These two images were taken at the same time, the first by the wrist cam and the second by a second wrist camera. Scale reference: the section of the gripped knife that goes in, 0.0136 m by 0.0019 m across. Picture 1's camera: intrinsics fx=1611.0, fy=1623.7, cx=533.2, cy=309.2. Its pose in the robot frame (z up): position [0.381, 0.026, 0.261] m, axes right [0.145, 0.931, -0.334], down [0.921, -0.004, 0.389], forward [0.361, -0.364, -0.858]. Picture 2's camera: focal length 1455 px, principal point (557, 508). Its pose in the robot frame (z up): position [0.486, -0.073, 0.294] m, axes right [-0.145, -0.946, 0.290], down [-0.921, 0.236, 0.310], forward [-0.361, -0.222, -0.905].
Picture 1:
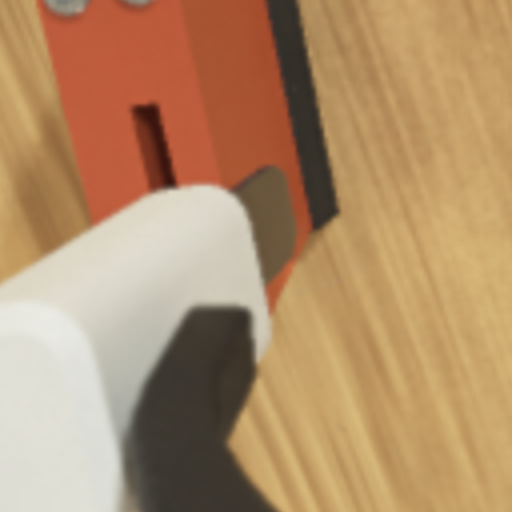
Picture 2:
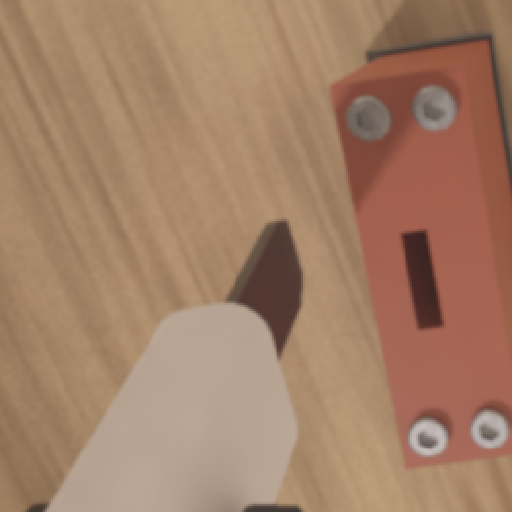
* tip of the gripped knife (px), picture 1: (288, 202)
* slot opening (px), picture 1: (156, 157)
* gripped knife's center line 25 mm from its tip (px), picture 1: (251, 235)
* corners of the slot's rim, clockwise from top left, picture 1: (129, 106), (157, 102), (182, 206), (154, 210)
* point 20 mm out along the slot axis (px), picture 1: (120, 198)
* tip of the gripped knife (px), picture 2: (292, 246)
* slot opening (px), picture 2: (422, 280)
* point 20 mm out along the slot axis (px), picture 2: (407, 310)
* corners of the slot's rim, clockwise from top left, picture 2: (399, 232), (426, 228), (444, 327), (418, 330)
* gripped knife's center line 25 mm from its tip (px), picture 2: (265, 305)
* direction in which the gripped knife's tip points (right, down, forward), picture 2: [0.00, -0.49, 0.87]
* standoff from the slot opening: 2.9 mm
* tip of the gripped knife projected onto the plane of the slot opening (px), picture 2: (296, 242)
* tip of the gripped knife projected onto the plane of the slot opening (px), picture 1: (291, 196)
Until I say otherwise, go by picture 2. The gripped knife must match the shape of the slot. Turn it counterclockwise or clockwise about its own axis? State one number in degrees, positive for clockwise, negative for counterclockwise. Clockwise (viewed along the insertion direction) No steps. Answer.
1.8
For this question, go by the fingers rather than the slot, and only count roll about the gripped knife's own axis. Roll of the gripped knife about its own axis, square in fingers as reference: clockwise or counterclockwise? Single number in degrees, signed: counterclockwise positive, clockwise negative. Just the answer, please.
9.8
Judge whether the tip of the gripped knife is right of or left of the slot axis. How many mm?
19.8 mm left
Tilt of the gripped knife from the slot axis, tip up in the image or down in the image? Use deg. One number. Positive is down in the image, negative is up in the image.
-7.8
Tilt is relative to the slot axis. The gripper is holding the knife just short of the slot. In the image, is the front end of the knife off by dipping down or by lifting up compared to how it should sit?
up
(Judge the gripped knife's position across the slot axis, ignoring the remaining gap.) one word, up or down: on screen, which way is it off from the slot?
up
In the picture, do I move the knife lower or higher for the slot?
Move it lower in the picture.
